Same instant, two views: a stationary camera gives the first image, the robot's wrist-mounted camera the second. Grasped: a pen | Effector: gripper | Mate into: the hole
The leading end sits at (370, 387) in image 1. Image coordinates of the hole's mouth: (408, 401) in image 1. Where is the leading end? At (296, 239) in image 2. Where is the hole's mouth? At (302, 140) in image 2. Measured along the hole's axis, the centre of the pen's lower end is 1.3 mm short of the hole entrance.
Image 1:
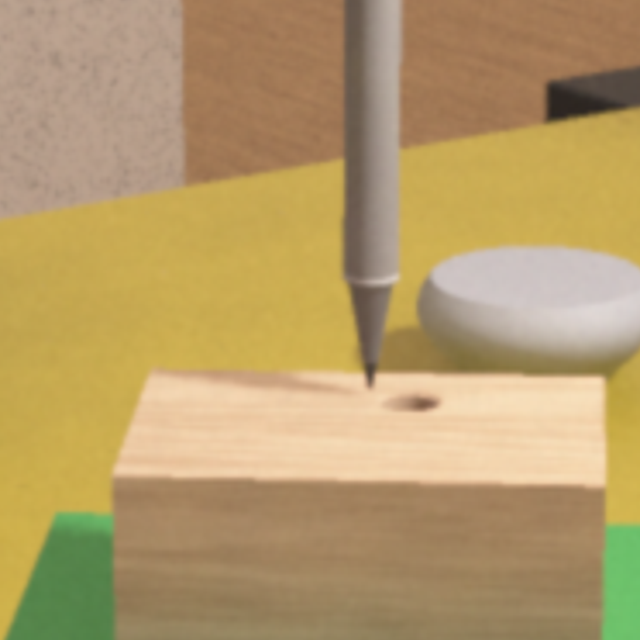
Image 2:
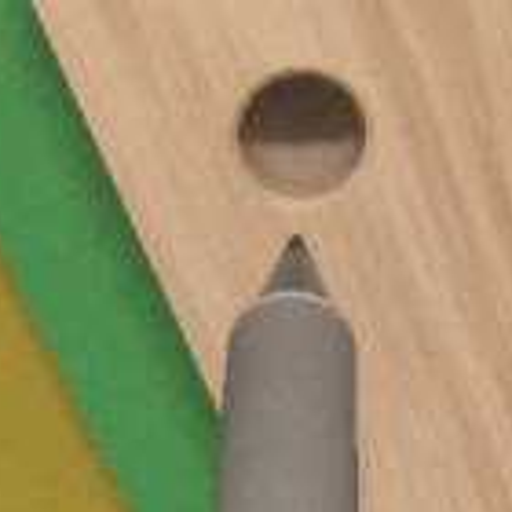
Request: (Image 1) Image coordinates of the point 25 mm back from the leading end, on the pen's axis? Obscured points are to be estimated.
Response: (370, 257)

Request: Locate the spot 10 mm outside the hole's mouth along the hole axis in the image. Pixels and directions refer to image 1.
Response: (409, 349)

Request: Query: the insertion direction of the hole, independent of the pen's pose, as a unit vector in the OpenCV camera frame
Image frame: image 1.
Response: [0.00, 0.96, 0.29]

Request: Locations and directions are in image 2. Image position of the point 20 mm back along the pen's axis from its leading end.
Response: (292, 345)

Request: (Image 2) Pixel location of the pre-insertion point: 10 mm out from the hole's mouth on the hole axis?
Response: (302, 187)

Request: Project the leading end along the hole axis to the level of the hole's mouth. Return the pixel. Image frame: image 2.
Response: (296, 233)

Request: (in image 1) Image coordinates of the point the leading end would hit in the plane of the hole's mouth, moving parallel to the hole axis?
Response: (370, 394)

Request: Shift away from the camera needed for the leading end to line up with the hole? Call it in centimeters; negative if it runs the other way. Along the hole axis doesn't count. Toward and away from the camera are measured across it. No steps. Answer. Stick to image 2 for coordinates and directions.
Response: -0.81

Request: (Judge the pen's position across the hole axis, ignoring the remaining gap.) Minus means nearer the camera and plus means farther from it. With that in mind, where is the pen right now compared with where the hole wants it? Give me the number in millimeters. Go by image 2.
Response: +8.1 mm

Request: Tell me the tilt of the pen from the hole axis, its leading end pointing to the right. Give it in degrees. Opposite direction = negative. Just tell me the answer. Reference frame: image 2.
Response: 1.0
